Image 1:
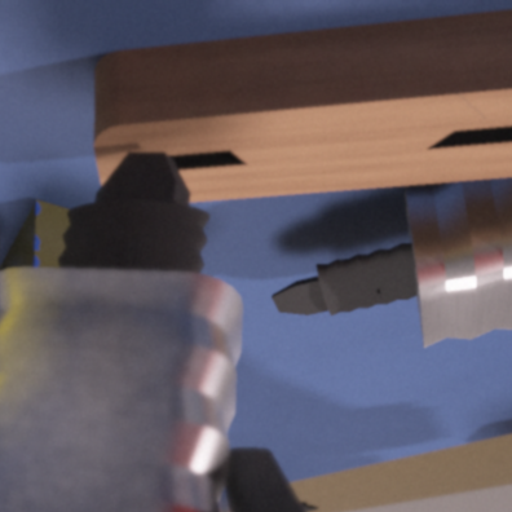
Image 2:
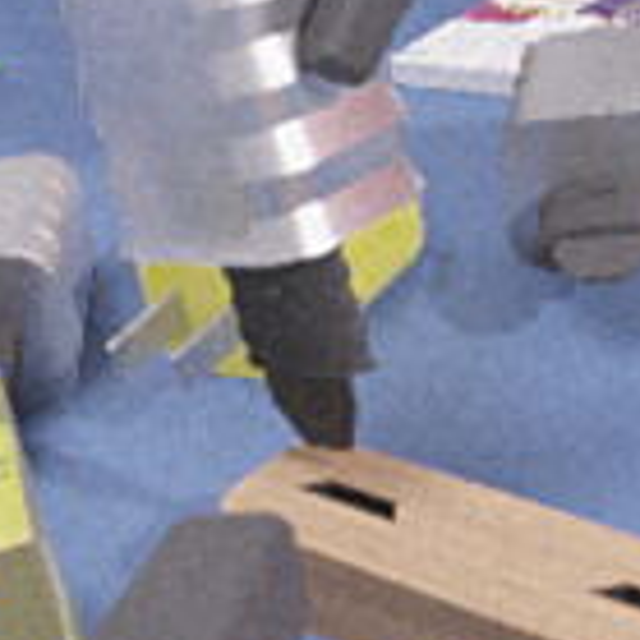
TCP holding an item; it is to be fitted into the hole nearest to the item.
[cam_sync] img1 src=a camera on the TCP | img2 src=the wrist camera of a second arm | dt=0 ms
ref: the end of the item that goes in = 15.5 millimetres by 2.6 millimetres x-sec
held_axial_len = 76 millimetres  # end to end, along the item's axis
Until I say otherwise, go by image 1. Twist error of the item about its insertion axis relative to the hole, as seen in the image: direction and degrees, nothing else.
counterclockwise 3°

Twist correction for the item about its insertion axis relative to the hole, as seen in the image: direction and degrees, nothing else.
clockwise 3°

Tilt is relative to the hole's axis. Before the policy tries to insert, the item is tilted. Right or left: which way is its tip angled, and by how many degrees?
Right, 8 degrees

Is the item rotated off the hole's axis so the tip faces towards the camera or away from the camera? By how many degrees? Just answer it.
away, 3°

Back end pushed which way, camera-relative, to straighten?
Away from the camera.

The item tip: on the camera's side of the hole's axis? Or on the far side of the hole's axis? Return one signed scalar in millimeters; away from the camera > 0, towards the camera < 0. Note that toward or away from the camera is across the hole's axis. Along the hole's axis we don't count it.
-5.0

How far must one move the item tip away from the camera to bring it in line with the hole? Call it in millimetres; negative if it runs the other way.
5.0
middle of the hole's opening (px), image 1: (194, 161)
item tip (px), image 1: (147, 155)
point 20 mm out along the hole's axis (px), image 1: (199, 265)
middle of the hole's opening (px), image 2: (353, 497)
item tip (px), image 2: (333, 447)
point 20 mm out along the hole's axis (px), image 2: (323, 359)
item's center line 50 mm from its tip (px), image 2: (234, 75)
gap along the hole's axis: 2.3 mm
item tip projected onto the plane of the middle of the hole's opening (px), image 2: (336, 462)
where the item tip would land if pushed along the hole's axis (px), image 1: (146, 143)
